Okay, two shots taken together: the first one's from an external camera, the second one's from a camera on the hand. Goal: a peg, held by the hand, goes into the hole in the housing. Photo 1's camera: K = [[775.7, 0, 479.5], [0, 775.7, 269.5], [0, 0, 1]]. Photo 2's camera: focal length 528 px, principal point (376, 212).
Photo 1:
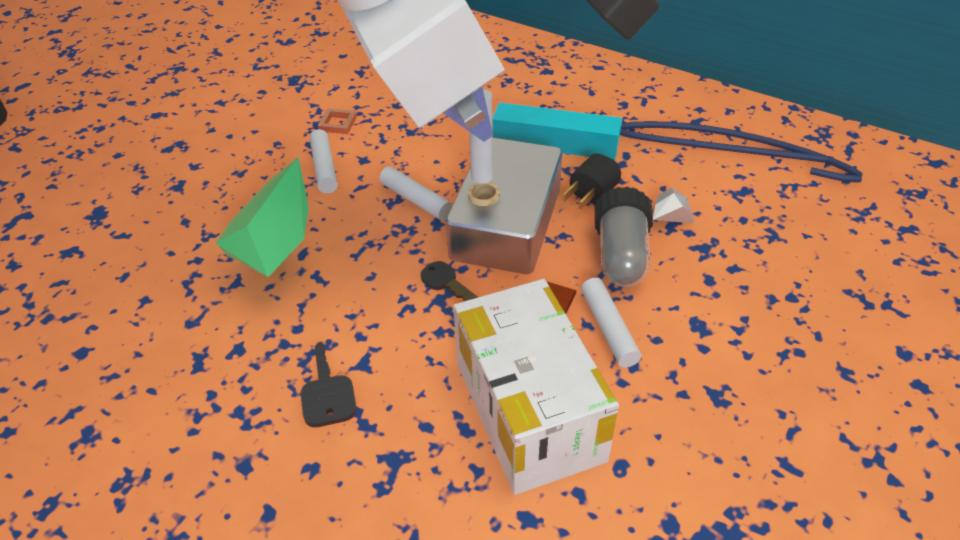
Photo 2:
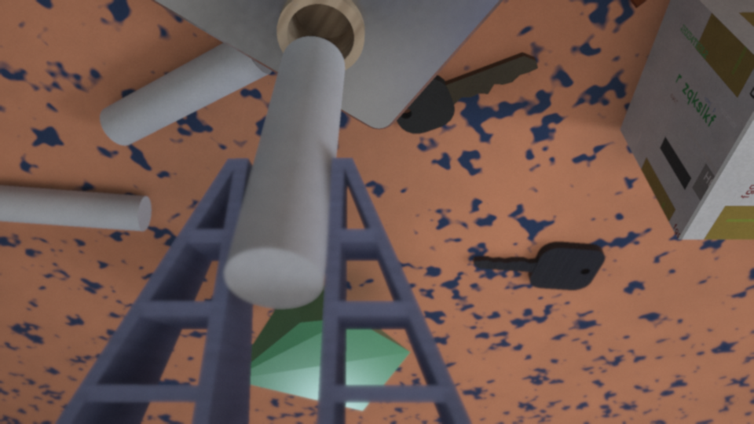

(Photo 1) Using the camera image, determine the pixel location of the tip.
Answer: (481, 176)
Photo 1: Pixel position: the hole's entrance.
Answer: (483, 191)
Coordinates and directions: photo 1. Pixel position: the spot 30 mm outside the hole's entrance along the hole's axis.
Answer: (482, 152)
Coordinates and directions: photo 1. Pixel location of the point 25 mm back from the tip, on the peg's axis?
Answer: (481, 142)
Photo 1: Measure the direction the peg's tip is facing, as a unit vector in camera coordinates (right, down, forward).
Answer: [0.02, 0.69, 0.72]
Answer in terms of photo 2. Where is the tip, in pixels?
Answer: (313, 66)
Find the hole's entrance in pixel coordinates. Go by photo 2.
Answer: (320, 36)
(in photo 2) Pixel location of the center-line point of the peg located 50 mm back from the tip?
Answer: (281, 242)
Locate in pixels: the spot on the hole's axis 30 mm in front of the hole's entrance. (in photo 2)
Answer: (307, 113)
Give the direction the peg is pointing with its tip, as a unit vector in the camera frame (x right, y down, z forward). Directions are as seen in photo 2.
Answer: [0.01, -0.71, 0.71]
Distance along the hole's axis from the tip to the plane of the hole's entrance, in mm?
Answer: 11.7 mm
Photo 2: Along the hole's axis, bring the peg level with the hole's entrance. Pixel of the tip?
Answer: (318, 39)
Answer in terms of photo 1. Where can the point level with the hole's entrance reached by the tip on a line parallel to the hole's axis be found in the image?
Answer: (482, 191)
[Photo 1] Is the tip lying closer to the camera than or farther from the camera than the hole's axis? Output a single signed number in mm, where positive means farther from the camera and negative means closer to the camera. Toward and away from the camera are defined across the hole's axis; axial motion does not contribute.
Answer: 0.4
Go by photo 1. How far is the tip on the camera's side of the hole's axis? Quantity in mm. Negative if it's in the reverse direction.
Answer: -0.4
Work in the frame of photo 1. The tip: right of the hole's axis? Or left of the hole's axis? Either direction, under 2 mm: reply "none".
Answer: none
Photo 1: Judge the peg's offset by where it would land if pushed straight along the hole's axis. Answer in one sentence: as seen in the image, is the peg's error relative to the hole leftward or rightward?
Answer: Its error is leftward.
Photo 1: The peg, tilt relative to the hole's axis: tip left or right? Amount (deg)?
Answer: 0°
